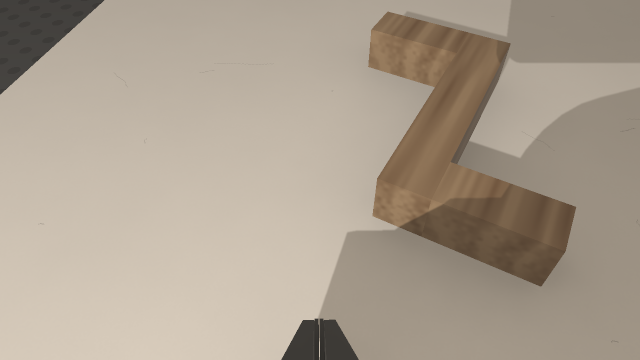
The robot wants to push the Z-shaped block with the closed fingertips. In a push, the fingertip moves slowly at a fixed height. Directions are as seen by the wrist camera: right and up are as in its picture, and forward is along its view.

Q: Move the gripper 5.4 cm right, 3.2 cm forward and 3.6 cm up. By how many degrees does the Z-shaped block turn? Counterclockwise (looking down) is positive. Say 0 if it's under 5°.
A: 10
